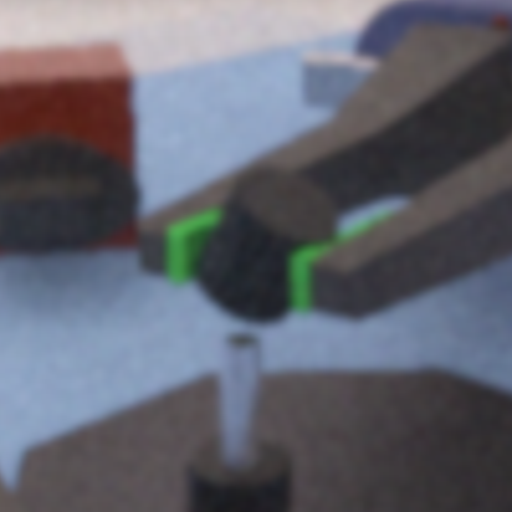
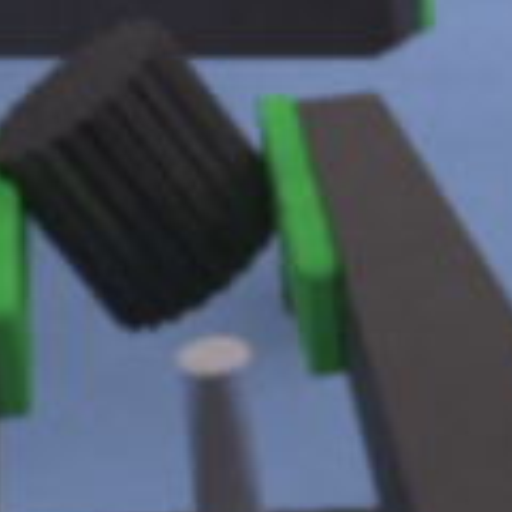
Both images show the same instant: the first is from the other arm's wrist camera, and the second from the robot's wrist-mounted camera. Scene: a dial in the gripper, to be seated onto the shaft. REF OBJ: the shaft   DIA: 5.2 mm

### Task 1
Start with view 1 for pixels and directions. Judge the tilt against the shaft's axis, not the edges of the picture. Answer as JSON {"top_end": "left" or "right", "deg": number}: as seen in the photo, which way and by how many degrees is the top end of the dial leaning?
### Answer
{"top_end": "right", "deg": 23}
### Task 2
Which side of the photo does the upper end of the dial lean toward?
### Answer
The right.
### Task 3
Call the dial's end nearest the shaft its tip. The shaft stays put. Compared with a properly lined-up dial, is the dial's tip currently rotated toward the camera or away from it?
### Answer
The tip is rotated 20° away from the camera.
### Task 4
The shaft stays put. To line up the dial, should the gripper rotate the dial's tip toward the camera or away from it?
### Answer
Rotate the tip 20° toward the camera.
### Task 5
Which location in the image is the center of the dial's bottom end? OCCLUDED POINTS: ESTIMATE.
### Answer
(242, 287)
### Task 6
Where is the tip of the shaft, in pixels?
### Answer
(242, 339)
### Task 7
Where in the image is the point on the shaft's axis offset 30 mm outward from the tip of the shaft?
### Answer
(241, 126)
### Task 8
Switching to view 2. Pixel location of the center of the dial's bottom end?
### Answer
(203, 257)
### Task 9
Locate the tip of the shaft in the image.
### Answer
(213, 355)
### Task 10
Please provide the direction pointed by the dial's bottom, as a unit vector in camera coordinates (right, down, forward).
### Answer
[0.57, 0.78, 0.26]
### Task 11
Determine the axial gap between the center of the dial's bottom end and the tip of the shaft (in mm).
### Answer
7.7
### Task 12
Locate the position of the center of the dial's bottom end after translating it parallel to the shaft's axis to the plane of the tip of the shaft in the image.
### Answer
(213, 355)
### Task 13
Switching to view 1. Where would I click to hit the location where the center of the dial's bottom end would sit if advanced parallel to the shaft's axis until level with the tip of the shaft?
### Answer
(242, 339)
